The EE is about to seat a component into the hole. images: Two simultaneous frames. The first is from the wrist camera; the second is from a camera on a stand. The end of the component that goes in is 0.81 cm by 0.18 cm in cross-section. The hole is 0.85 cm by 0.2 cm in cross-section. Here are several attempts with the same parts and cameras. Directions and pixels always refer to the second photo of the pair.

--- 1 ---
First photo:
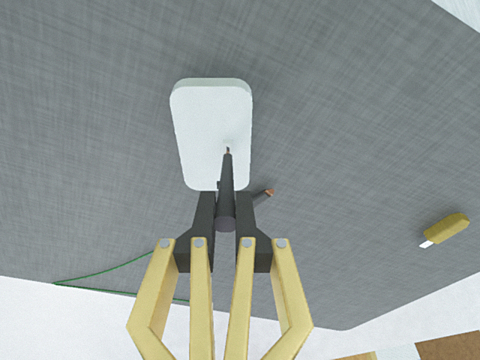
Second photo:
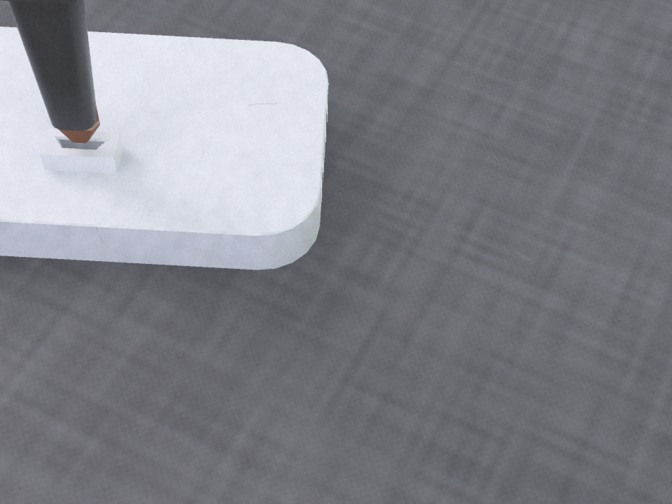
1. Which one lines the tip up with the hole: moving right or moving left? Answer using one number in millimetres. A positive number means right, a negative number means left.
0.0

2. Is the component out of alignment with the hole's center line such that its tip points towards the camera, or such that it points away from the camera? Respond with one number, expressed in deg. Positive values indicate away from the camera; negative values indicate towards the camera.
0

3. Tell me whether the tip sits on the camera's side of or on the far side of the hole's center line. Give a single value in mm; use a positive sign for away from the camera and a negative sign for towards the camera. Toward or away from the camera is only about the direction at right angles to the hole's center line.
0.0

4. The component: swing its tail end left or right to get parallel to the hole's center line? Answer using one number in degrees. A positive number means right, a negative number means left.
0
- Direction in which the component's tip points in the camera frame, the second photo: [-0.03, 0.59, 0.80]

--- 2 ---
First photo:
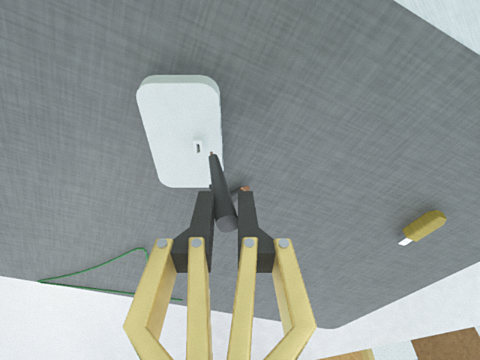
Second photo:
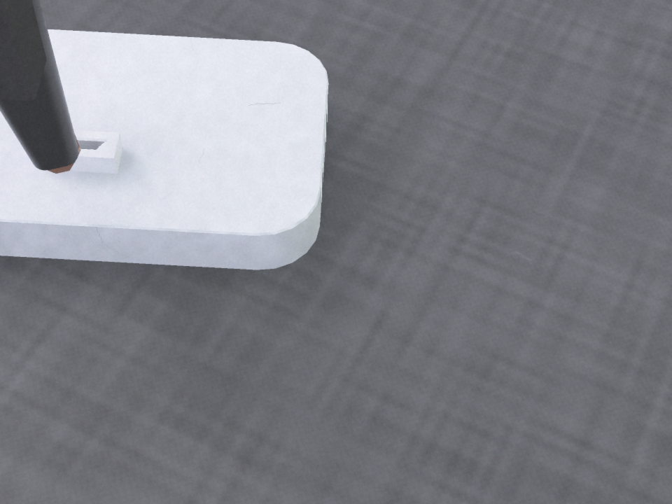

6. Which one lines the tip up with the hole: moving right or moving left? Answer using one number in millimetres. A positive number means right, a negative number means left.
4.0

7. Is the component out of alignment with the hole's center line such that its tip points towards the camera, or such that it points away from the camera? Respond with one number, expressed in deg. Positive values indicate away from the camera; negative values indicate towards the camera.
11

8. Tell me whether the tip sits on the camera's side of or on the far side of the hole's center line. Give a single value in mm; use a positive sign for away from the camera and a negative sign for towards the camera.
-8.9

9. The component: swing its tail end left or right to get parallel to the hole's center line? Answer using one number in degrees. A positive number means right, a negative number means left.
4
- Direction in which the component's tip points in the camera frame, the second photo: [-0.02, 0.42, 0.91]

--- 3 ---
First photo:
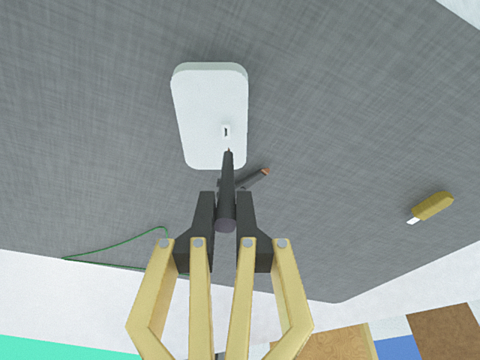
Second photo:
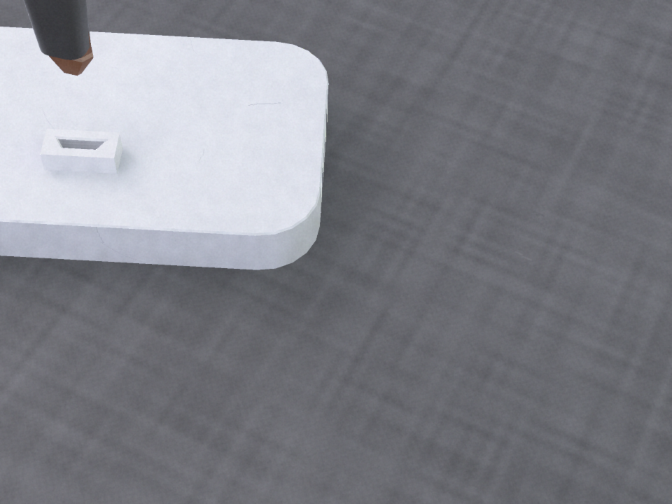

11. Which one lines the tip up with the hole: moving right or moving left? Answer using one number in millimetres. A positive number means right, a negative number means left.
-1.2

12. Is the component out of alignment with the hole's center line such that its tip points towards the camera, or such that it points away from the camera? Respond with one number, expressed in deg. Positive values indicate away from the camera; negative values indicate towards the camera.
0

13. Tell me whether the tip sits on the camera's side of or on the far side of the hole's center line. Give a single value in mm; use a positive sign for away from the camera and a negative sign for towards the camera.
-2.7

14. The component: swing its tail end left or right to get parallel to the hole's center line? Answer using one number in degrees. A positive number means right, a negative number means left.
0
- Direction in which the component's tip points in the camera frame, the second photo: [-0.03, 0.60, 0.80]

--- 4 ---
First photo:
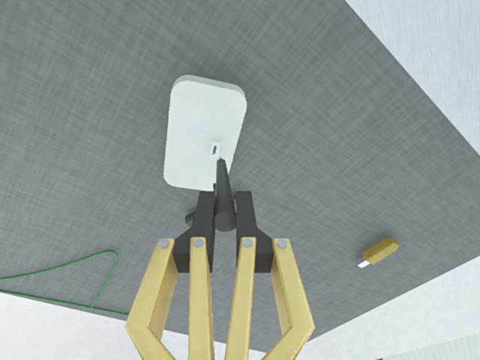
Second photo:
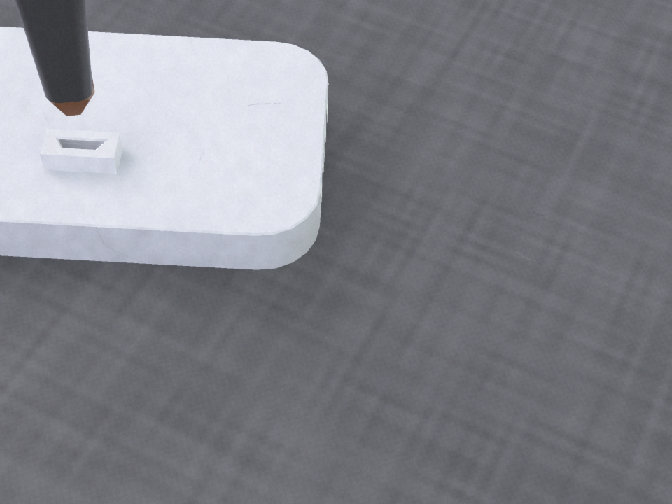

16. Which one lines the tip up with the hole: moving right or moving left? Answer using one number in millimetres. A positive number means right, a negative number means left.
-0.1

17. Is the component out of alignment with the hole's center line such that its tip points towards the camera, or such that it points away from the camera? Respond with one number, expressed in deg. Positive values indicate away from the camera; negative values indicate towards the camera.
2

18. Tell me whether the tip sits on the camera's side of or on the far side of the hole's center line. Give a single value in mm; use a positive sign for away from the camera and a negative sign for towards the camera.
-4.1

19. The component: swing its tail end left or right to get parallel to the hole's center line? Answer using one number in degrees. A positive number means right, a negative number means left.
-1
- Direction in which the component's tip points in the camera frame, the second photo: [-0.06, 0.58, 0.81]

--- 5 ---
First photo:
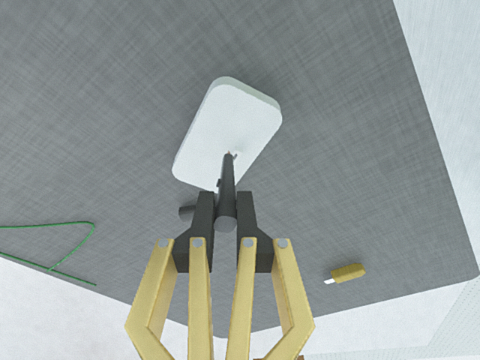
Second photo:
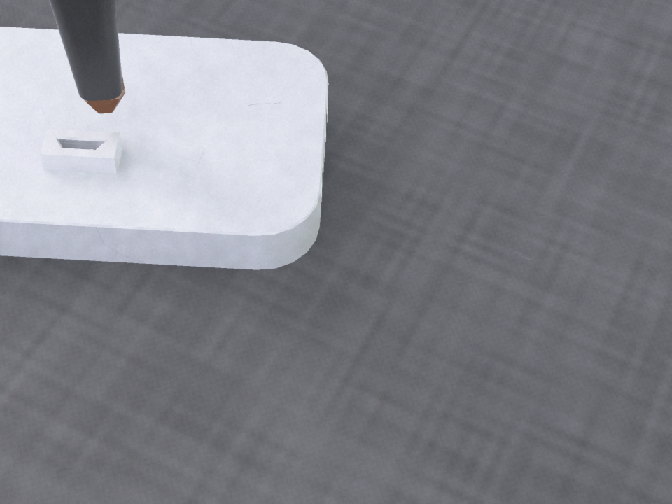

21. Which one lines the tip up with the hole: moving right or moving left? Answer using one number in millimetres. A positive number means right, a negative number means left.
-5.6

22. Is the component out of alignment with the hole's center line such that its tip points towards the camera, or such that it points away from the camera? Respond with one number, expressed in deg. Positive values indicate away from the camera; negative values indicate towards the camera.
0

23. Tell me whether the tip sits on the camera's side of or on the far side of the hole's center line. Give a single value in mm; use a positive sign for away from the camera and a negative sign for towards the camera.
5.1

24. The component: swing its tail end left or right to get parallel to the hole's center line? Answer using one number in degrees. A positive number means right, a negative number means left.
0
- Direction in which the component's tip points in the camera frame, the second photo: [-0.03, 0.59, 0.80]

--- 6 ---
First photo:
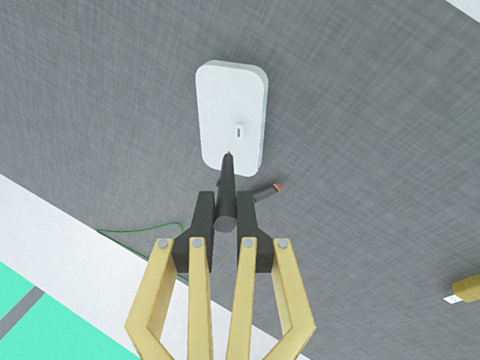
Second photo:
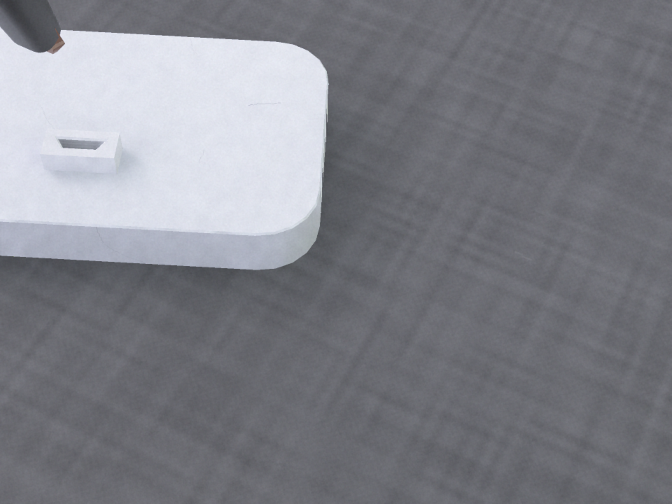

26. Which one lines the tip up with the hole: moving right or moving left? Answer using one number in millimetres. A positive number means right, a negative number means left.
1.6

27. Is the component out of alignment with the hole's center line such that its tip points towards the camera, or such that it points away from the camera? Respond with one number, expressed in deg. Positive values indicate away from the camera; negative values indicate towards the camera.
18

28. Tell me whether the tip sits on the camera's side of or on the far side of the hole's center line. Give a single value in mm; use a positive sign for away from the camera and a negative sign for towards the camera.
-0.7

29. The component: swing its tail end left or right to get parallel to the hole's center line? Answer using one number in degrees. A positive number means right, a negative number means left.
11
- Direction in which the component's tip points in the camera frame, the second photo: [0.06, 0.28, 0.96]
